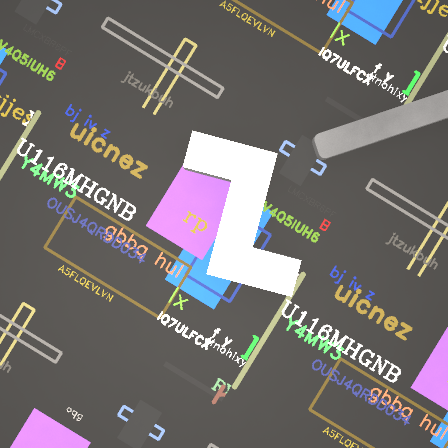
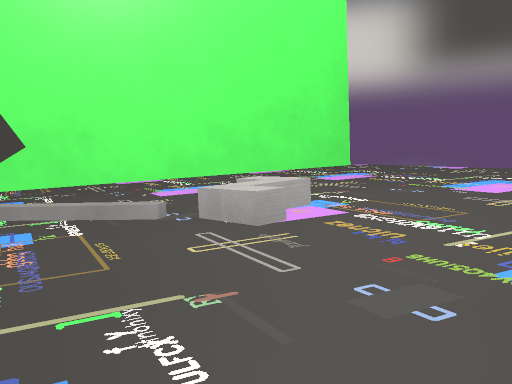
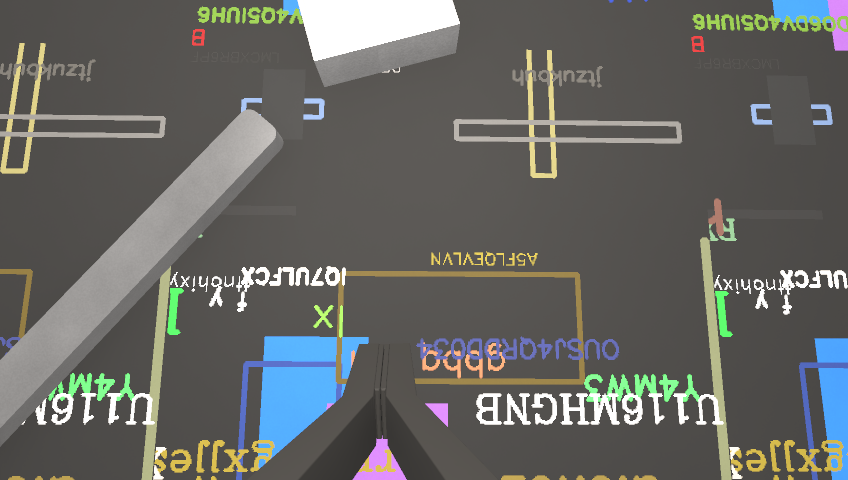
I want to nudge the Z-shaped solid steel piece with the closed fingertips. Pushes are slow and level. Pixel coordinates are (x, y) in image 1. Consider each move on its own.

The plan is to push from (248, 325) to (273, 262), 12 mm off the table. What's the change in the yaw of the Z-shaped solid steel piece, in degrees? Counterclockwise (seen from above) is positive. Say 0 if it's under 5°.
18

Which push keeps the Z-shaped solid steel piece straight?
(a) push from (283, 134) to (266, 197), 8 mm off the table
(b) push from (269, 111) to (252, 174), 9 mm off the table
(b)

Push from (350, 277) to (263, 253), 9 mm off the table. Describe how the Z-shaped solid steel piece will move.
It slides, and turns clockwise by about 15° (seen from above).

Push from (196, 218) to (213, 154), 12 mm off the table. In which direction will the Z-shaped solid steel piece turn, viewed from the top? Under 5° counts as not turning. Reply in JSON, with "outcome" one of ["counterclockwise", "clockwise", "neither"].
{"outcome": "clockwise"}

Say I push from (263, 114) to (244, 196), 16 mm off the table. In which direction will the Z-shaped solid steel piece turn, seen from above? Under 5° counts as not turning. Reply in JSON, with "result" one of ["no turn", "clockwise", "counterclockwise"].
{"result": "no turn"}
